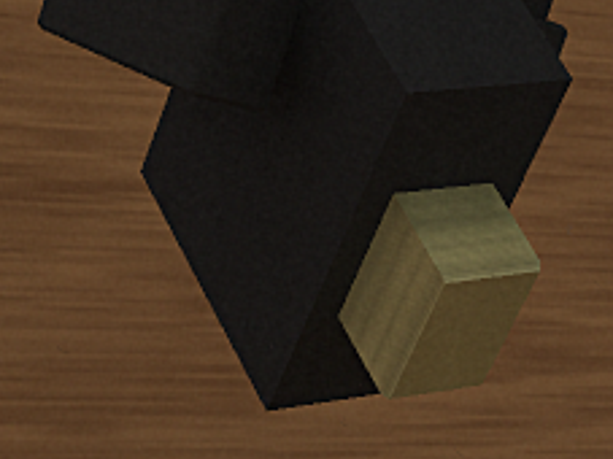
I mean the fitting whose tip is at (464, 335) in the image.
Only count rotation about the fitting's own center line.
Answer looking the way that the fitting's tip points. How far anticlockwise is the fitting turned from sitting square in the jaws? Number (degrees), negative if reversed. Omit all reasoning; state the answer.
-20.5

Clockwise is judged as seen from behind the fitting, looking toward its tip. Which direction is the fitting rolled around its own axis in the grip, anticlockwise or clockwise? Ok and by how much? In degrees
Clockwise, 20.5 deg

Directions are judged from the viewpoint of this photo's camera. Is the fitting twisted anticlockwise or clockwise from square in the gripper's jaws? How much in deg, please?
Anticlockwise, 20.5 deg

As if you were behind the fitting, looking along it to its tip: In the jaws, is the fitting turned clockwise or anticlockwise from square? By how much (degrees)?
Clockwise, 20.5 deg
